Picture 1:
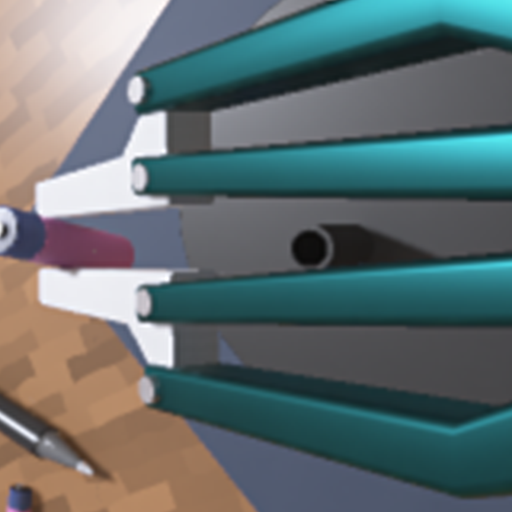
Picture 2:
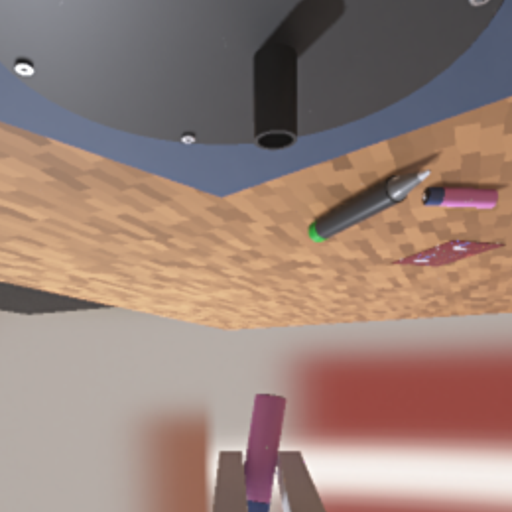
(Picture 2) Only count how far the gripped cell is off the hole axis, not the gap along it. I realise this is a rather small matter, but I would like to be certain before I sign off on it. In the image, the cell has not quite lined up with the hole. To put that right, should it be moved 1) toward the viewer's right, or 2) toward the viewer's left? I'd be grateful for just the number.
1

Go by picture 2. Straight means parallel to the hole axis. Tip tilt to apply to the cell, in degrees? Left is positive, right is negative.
+9°

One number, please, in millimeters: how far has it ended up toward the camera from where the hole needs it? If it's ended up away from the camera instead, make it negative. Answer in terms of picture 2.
-5.5 mm

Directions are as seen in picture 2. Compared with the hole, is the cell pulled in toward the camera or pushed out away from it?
Pushed out

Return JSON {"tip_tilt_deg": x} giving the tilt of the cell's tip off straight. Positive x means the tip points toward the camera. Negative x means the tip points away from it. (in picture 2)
{"tip_tilt_deg": -7}

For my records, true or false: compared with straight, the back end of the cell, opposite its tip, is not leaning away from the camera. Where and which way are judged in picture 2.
True

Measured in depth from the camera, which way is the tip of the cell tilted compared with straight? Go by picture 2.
Away from the camera
